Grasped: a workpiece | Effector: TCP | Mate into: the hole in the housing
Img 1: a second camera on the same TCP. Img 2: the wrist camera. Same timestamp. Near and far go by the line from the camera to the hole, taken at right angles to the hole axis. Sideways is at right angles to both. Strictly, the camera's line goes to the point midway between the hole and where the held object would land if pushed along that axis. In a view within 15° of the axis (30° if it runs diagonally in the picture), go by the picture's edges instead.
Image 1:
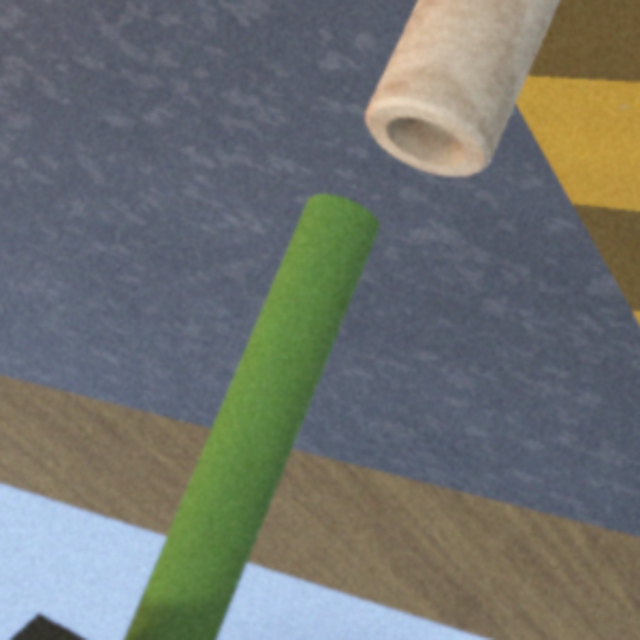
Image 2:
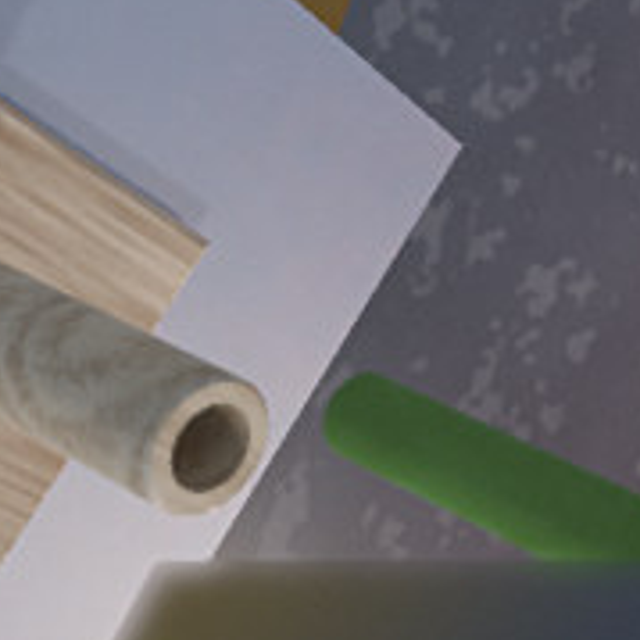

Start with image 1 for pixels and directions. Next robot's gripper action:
Swing the workpiece's tail end 2° to the left, pivoting on its leading end. Move the workpiece 3.4 mm to the right and 8.5 mm nearer to the camera. Then guide it straight in.
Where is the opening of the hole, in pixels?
(425, 141)
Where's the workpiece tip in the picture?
(343, 215)
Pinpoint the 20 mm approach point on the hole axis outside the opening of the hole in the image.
(323, 366)
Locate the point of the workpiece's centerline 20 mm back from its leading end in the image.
(253, 434)
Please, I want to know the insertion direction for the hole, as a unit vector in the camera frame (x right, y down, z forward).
[0.43, -0.84, 0.34]
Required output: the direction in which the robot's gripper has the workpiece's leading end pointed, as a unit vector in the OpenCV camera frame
[0.39, -0.84, 0.37]
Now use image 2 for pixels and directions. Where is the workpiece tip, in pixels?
(359, 414)
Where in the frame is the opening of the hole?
(211, 447)
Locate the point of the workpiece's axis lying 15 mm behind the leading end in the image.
(497, 481)
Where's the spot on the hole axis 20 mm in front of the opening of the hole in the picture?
(401, 548)
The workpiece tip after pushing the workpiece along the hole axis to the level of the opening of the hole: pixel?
(318, 394)
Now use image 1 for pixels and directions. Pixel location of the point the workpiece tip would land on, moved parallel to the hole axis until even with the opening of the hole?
(365, 168)
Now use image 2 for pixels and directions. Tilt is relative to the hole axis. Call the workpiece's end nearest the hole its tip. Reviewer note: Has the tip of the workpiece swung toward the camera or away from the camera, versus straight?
The tip has swung 3° away from the camera.
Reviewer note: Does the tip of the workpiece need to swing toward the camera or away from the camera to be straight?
The tip needs to swing 3° toward the camera.
